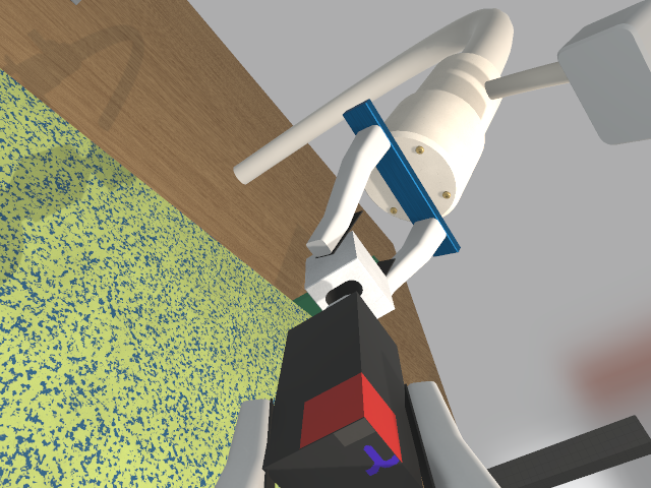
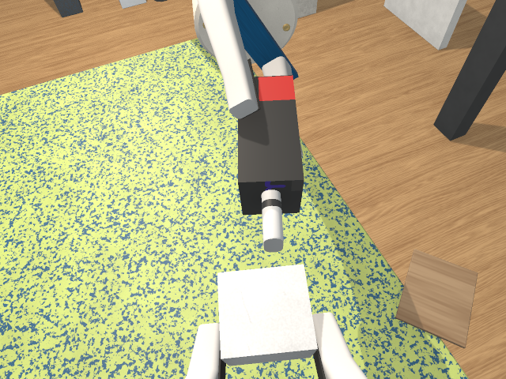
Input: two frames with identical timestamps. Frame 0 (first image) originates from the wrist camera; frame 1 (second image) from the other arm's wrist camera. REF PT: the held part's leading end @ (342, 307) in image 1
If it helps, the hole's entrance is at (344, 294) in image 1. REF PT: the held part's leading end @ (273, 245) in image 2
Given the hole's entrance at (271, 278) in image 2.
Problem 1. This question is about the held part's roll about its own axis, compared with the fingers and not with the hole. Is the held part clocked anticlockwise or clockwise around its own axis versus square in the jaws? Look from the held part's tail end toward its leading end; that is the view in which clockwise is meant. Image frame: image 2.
Anticlockwise
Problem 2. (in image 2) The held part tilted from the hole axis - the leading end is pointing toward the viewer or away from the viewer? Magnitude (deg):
Toward, 1 degree
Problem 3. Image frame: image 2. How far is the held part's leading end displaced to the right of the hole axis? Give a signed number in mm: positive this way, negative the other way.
+2.7
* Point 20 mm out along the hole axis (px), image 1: (346, 318)
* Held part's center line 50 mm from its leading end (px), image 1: (342, 380)
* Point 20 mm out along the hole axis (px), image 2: (266, 235)
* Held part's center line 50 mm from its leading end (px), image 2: (268, 155)
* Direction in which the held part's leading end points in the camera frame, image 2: [0.02, 0.86, -0.51]
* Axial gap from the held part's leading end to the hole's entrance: 14.7 mm
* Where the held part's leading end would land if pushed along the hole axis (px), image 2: (277, 277)
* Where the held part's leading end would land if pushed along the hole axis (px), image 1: (341, 290)
